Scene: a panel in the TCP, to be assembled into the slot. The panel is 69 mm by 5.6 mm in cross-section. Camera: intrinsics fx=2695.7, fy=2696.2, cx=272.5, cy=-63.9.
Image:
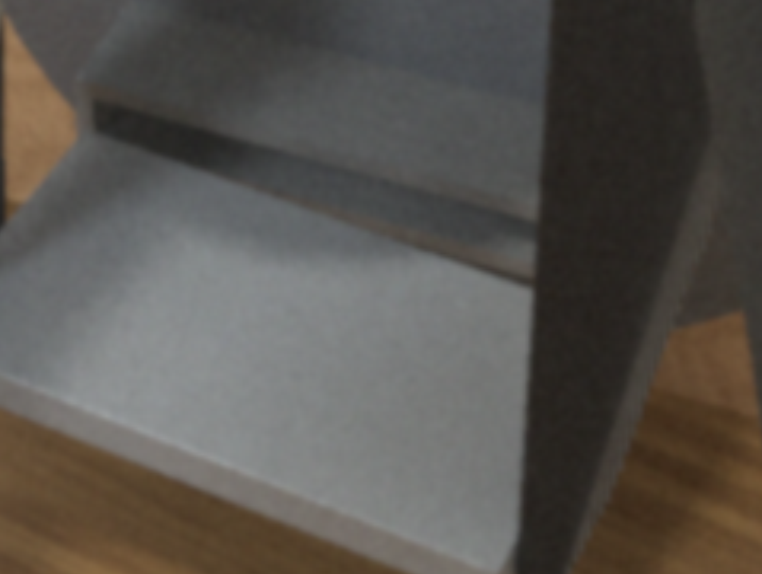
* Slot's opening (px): x=368, y=195
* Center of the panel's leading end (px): x=348, y=240
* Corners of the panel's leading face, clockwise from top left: x=85, y=128, x=634, y=325, x=629, y=360, x=87, y=163
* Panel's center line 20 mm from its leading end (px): x=269, y=355
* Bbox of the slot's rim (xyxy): [92, 97, 664, 298]
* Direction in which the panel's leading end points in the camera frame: [0.45, -0.55, 0.70]
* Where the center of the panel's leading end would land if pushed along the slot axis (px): x=368, y=203

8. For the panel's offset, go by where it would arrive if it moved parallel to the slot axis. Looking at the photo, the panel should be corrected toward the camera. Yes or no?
Yes

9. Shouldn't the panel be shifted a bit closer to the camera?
Yes

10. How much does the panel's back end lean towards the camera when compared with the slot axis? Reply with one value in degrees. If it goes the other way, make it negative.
-1.8

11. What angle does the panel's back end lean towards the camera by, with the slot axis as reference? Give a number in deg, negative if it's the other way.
-1.8

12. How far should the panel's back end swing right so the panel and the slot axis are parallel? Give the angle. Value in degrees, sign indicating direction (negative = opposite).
4.9

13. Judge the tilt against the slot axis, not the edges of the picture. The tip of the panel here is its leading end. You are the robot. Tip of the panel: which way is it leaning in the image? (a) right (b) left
a
